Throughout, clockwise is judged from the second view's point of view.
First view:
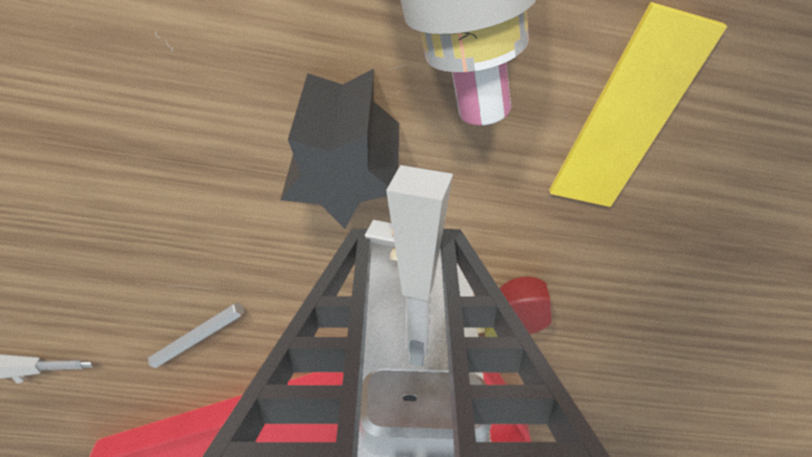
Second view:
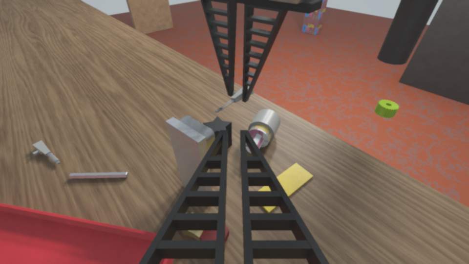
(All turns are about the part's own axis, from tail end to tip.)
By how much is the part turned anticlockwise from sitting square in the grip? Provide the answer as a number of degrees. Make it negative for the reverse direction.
+17

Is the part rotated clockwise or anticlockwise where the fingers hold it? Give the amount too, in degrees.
Anticlockwise, 17 degrees

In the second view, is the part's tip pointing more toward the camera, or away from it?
Toward

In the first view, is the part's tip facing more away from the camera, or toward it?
Away
